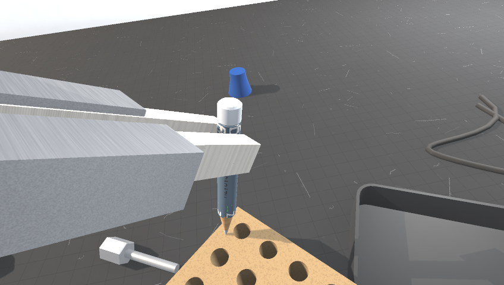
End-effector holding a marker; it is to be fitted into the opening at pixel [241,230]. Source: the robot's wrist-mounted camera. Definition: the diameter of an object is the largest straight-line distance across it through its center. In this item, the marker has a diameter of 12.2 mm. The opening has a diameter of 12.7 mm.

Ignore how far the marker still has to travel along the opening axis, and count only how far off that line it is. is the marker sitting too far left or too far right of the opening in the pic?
too far left
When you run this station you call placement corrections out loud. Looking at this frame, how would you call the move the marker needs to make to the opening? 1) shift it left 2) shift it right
2
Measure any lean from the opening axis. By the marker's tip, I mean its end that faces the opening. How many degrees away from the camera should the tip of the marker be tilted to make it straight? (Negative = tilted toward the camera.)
4°
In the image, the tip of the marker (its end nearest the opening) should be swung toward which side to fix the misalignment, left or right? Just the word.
right
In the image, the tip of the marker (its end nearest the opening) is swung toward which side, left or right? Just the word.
left
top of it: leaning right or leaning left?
right
